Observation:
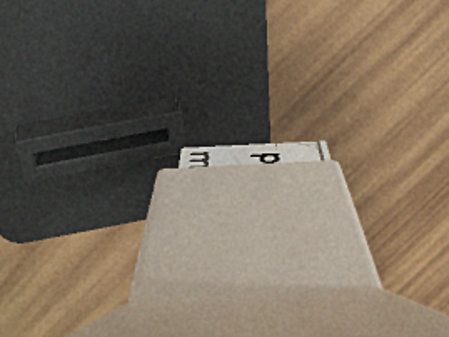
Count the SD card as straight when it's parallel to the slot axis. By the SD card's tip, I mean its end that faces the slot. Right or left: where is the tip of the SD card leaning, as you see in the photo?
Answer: right
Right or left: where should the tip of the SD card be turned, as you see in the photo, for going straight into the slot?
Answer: left
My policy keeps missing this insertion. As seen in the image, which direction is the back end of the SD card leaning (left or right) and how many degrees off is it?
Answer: Left, 14 degrees
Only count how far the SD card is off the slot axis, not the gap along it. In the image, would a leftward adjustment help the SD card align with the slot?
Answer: Yes
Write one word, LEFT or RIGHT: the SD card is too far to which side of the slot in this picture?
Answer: RIGHT
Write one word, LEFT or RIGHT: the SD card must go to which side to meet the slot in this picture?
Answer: LEFT
